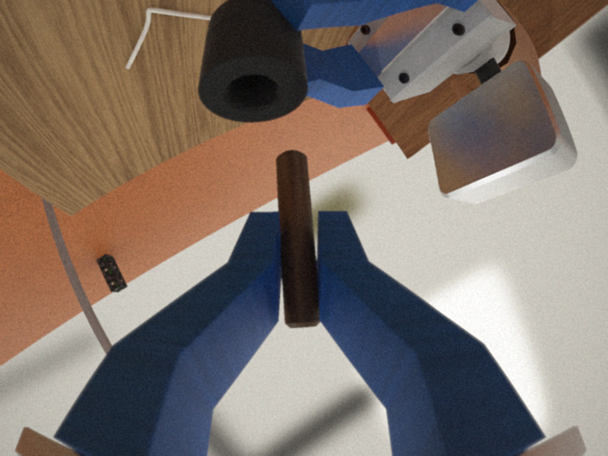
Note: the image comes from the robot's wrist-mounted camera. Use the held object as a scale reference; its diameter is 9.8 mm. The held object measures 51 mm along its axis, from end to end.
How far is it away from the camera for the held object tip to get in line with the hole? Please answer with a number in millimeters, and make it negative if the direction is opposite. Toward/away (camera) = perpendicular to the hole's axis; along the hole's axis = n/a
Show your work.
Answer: Tip at (291, 155), hole at (252, 94)
Gap along the axis ≈ 0.5 mm
Pushed straight in, it lands at (291, 154)
Its miss has a component of 60.7 px farther from the camera
Scale that way ≈ 1.94 px/mm
Offset = 60.7 / 1.94 = 31.3 mm
Final answer: -31.3
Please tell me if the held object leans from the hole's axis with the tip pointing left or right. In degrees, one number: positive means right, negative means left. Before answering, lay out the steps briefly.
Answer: Tip at (291, 155)
50 mm back along its center line: (303, 322)
If it were straight, that would be at (303, 321)
The difference has a component of 1.0 px left
At about 3.66 px/mm, that's 1.0 / 3.66 = 0.3 mm
Its rear end leans asin(0.3 / 50) = 0° that way
Final answer: 0
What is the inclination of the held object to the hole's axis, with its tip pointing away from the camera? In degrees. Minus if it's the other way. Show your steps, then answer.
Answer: If it were straight, the held object would be seen about 64° from end-on
It's seen about 59° from end-on
Its rear end leans 64 - 59 = 5° closer to the camera, so its tip points farther from the camera
Final answer: +5
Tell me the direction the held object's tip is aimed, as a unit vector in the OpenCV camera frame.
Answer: [-0.07, -0.96, 0.29]
